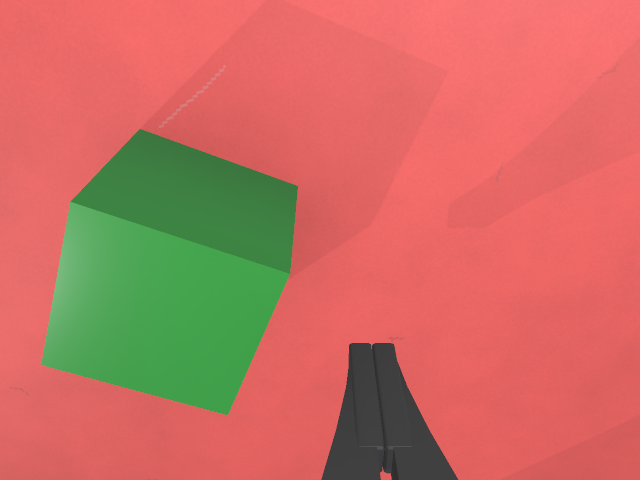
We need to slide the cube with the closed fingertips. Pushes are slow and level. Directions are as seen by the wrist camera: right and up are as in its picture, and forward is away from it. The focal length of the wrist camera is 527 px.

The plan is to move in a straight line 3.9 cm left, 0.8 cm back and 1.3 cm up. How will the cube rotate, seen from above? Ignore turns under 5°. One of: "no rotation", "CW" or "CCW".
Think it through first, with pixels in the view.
The push goes from (370, 354) to (221, 308).
In the view, it goes mostly left.
The center of mass is at (182, 266). Projected to the push's height, it's at (171, 293).
The push's line passes through the center of mass.
Pushing left, through the center of mass, slides it with almost no turn.
Answer: no rotation

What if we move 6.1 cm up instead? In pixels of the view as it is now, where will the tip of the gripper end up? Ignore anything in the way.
(370, 128)

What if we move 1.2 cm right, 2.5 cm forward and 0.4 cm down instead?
(400, 351)

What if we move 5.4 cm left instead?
(169, 354)

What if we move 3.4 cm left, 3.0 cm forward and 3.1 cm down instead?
(258, 429)

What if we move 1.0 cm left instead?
(334, 354)

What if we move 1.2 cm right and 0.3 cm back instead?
(417, 356)
